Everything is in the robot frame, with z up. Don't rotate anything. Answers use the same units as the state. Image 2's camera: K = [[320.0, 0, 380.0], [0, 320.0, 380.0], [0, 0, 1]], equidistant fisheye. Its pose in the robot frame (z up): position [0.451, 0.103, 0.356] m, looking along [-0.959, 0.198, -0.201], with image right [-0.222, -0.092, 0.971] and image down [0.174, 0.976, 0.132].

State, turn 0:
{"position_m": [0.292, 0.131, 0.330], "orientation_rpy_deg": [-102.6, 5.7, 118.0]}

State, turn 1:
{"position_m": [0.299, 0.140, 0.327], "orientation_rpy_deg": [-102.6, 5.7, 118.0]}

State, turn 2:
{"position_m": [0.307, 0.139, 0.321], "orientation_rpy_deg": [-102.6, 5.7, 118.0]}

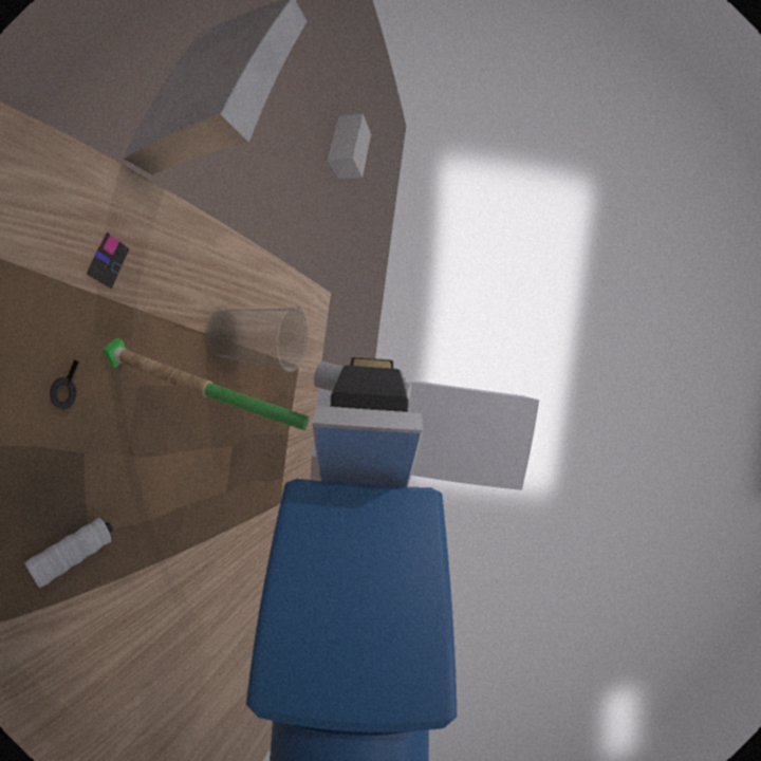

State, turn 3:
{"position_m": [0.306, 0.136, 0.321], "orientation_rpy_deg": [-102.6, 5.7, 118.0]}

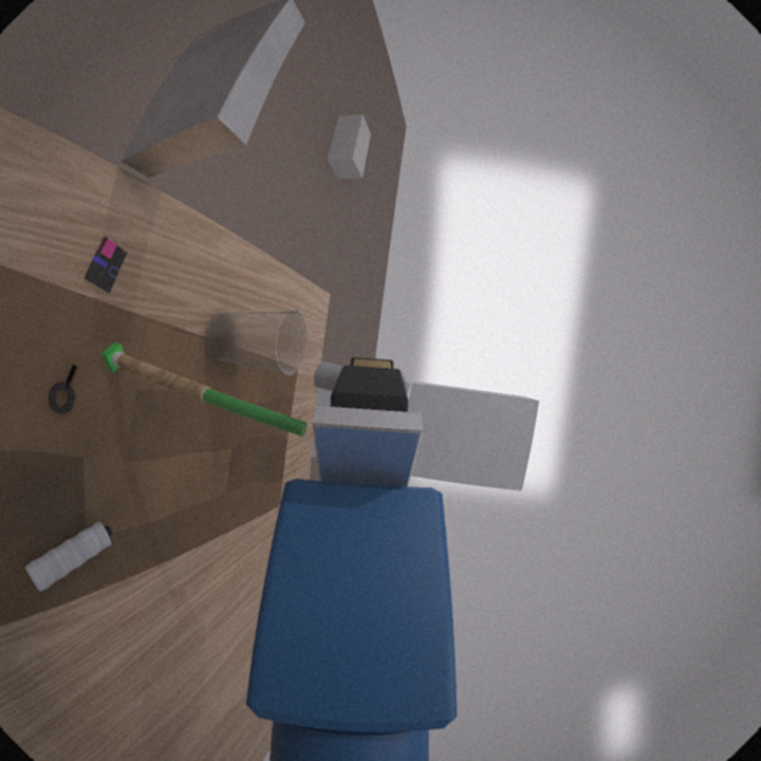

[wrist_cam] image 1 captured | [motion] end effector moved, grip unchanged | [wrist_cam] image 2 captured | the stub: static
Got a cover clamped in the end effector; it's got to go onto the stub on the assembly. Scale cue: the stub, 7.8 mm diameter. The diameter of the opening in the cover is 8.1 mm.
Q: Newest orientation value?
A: [-102.6, 5.7, 118.0]

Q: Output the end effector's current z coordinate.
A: 0.321
